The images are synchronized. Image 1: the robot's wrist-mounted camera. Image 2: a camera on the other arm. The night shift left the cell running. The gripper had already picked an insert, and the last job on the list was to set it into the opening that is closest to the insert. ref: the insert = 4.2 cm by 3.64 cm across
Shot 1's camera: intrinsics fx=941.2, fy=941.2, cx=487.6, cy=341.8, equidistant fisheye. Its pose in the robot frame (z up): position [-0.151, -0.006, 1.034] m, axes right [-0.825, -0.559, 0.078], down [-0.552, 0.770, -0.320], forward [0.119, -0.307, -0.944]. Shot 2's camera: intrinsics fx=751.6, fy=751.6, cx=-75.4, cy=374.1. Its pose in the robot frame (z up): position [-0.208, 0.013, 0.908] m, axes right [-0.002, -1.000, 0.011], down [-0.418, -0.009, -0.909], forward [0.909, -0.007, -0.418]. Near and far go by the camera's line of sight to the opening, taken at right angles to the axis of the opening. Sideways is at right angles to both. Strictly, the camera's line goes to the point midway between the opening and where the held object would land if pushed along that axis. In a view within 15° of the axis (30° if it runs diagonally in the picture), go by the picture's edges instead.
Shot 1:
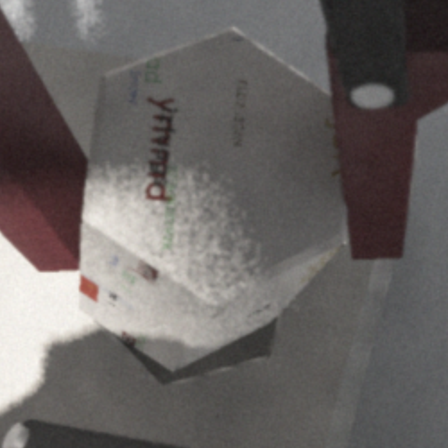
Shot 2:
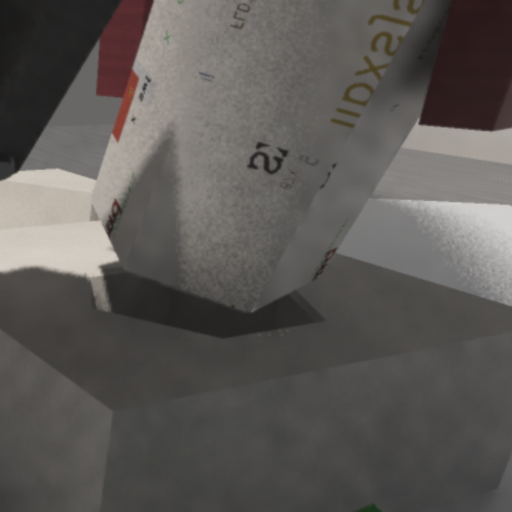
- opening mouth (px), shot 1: (193, 283)
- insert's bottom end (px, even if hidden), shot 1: (177, 263)
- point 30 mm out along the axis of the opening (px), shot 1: (156, 215)
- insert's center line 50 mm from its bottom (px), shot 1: (218, 164)
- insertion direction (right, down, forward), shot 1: [-0.08, 0.32, 0.94]
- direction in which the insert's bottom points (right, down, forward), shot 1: [-0.42, 0.20, 0.89]
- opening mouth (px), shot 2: (195, 293)
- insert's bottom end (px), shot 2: (199, 242)
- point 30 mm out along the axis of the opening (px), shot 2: (224, 123)
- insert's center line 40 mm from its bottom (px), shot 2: (305, 11)
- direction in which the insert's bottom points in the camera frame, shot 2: [-0.12, 0.70, 0.70]
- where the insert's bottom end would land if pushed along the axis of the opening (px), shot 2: (191, 292)
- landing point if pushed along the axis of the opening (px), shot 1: (188, 281)

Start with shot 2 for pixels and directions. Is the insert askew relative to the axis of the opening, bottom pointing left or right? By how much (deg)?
left, 13.1°

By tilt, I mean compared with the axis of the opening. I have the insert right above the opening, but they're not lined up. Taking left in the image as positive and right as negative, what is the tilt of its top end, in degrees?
-13.1°

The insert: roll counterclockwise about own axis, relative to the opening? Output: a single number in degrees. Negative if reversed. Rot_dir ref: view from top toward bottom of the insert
+15.2

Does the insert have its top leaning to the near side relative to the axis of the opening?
yes

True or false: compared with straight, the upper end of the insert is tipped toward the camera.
True

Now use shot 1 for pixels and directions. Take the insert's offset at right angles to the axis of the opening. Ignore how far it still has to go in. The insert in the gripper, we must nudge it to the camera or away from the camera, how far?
To the camera, 0.8 mm.

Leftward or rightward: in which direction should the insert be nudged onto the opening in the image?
Rightward
